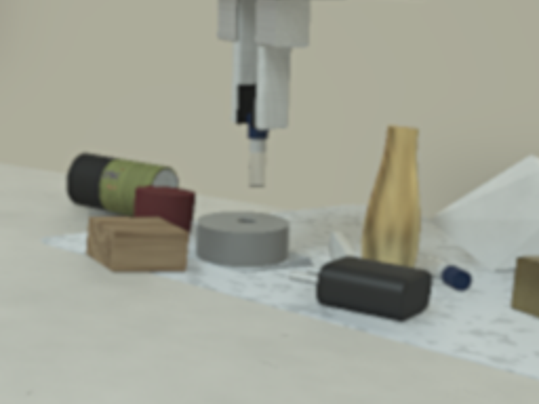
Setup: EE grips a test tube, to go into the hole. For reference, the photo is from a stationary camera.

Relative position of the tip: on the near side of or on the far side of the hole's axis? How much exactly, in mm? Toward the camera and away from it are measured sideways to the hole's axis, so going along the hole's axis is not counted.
Can't tell exactly from this view: somewhere between 0.0 mm and 19.0 mm to the far side. A closer look or another angle would help.

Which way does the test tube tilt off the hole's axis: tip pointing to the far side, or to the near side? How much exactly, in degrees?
Unclear from this view: somewhere between 9° to the near side and 21° to the far side. A closer look or another angle would help.

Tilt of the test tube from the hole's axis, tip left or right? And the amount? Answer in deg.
0°
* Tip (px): (256, 186)
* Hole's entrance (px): (246, 220)
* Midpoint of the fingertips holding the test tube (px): (259, 125)
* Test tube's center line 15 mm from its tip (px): (257, 157)
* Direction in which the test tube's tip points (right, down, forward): [-0.01, 0.98, 0.19]
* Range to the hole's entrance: 61.4 cm
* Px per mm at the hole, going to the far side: 0.4
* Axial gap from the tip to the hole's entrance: 17.4 mm
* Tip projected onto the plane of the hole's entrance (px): (255, 219)
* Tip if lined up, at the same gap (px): (247, 187)
